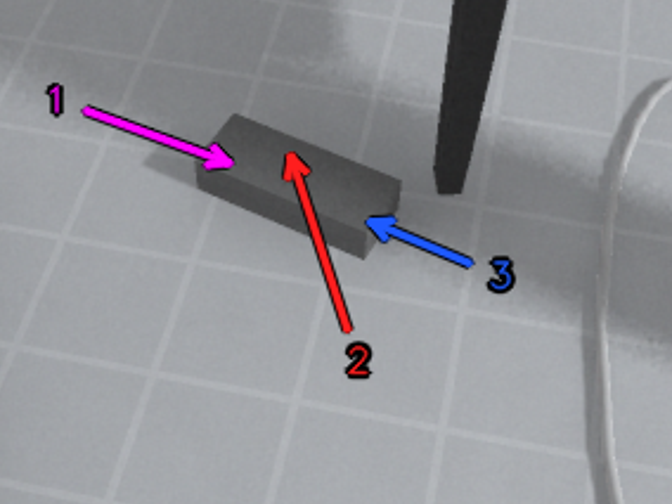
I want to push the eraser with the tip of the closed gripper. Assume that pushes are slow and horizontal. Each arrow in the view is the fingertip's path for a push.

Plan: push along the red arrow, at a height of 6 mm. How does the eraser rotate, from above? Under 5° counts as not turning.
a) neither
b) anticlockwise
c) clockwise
b
